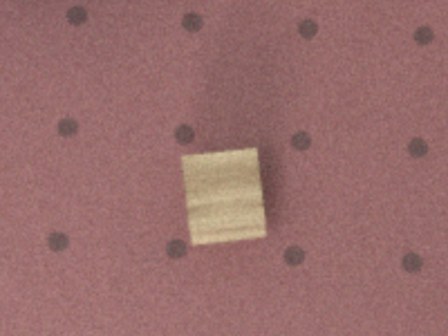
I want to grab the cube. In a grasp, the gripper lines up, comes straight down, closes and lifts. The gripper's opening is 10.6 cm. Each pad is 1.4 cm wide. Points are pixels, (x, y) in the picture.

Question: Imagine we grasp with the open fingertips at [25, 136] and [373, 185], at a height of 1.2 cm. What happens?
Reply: It's held firmly, and lifts cleanly.
